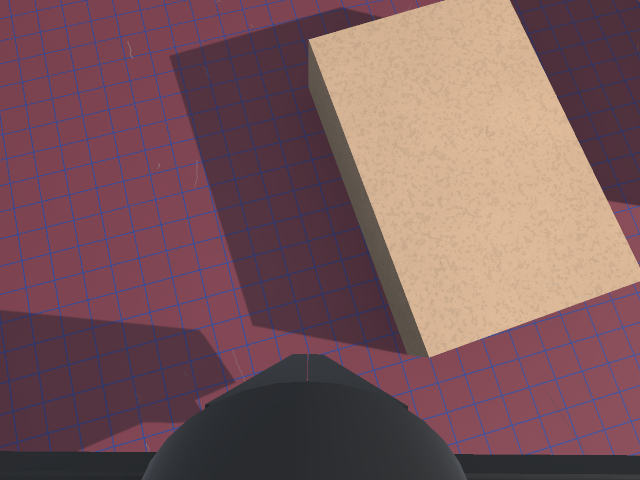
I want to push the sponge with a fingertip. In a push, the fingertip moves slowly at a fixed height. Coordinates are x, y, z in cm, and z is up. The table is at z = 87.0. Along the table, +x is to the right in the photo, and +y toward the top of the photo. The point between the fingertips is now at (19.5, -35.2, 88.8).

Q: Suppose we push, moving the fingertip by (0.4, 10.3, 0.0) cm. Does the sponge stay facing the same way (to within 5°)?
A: No.
